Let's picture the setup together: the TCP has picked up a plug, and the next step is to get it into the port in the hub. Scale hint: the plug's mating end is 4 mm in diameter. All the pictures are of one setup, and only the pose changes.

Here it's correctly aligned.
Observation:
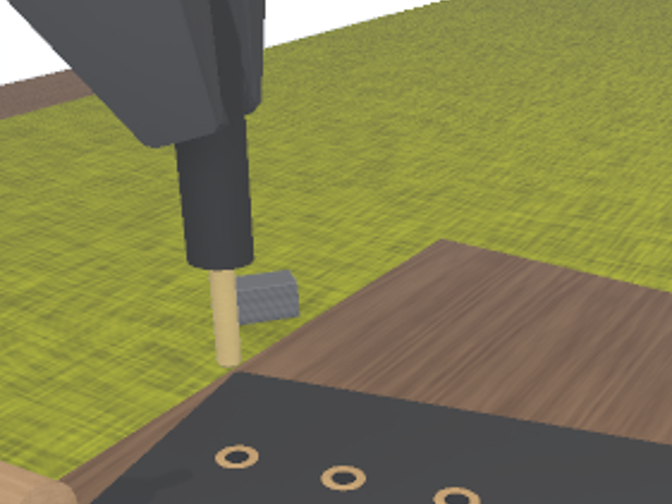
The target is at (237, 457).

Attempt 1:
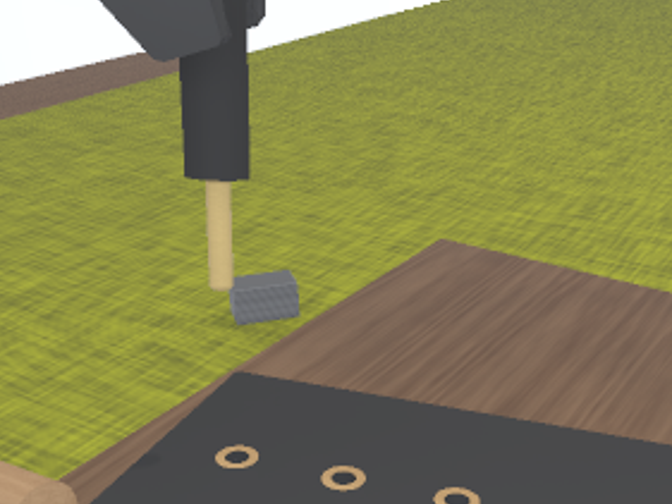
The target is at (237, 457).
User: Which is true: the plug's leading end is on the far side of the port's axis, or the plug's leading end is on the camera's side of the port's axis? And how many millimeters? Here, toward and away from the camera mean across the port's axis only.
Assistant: Far side, 8.3 mm
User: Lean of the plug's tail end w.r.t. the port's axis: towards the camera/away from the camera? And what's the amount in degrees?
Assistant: Away, 7.8°
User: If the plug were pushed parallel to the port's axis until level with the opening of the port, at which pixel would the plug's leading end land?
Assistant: (233, 434)

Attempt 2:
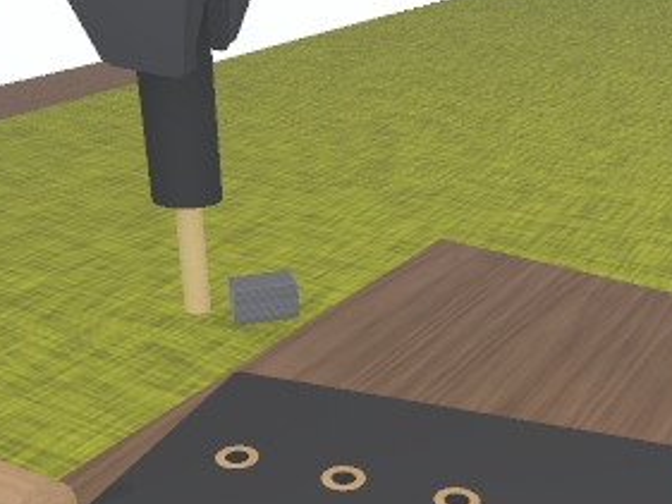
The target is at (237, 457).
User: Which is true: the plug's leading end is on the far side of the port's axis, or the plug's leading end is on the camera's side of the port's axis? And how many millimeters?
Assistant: Camera's side, 0.1 mm
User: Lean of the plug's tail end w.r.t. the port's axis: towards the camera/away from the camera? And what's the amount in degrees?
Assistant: Towards, 0.6°
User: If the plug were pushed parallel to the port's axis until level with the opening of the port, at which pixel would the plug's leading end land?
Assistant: (213, 459)

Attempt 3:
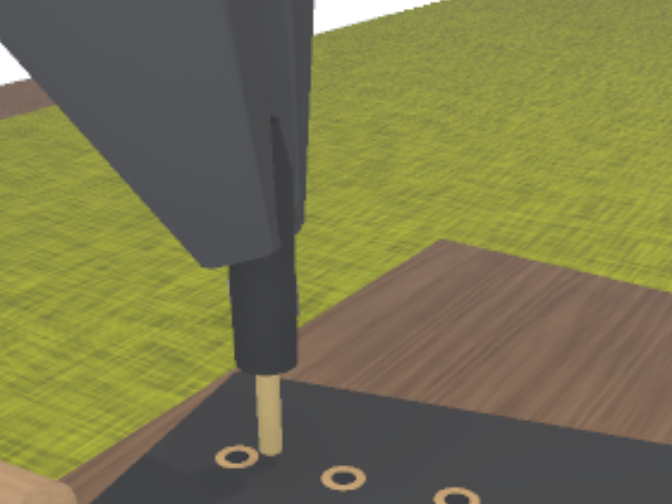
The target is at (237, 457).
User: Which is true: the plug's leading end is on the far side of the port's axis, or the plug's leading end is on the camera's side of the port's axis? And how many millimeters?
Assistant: Camera's side, 2.0 mm
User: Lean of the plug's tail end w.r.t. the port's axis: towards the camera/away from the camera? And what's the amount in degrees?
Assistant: Towards, 2.3°
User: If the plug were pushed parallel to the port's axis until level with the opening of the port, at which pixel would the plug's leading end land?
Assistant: (271, 460)

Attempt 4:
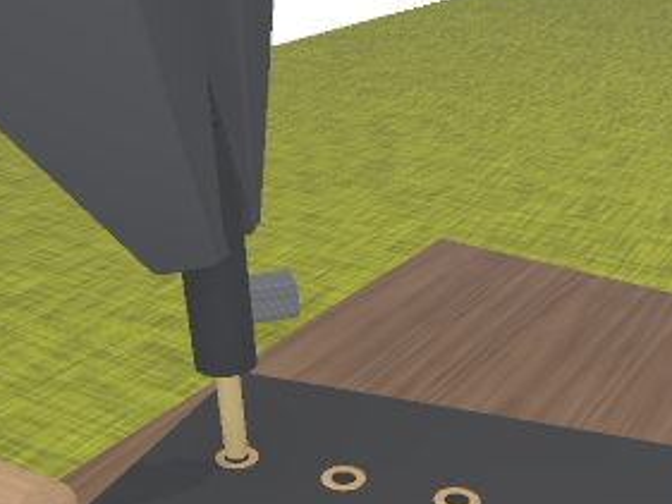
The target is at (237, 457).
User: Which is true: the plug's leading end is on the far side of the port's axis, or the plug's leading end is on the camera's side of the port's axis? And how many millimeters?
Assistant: 0.0 mm
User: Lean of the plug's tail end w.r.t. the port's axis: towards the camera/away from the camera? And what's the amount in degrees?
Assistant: Away, 1.0°
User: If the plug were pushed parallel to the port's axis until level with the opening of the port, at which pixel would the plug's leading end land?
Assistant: (237, 457)

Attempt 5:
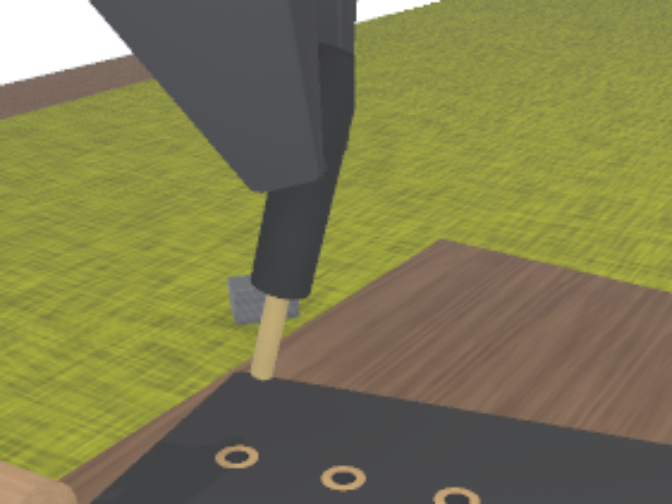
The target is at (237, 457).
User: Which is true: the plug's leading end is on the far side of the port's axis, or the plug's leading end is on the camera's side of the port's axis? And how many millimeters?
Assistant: Far side, 8.4 mm
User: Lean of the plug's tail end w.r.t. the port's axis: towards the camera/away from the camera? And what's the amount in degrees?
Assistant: Towards, 4.1°
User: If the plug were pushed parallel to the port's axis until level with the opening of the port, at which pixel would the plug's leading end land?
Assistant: (264, 432)

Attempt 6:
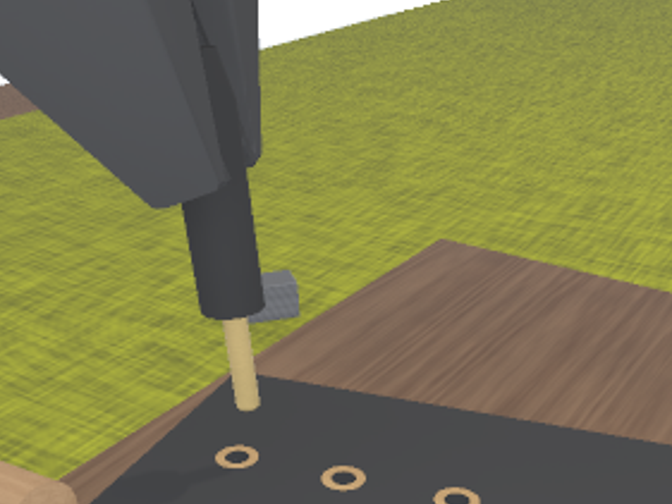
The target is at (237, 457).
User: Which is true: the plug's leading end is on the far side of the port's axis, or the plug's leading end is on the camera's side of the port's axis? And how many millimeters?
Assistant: Camera's side, 1.2 mm
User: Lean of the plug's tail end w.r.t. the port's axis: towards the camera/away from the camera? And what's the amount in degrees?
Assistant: Away, 2.0°
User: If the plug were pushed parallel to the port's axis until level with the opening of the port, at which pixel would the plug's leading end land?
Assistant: (252, 459)

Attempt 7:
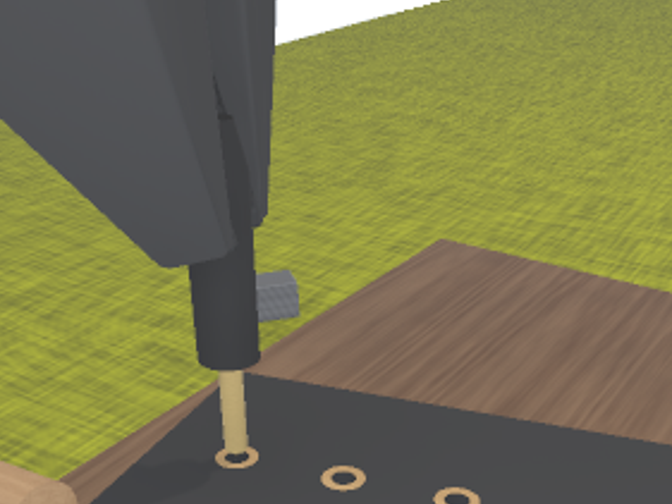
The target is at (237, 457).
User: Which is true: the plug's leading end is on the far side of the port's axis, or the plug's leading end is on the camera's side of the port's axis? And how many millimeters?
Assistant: 0.0 mm
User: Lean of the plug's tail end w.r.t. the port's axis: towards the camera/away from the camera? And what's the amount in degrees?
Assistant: Away, 0.3°
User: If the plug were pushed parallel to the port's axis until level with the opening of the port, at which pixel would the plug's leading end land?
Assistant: (237, 457)
